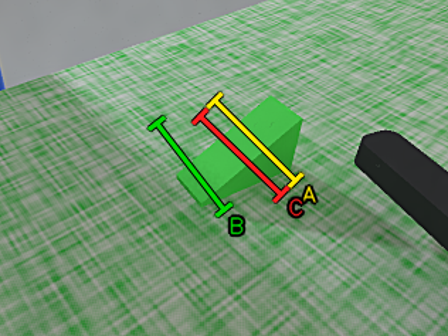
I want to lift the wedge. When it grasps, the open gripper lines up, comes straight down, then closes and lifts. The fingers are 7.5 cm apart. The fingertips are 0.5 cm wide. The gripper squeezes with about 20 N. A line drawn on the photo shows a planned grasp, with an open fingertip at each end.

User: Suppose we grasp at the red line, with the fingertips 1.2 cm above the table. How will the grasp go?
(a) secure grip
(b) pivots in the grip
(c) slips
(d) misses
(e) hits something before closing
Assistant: a
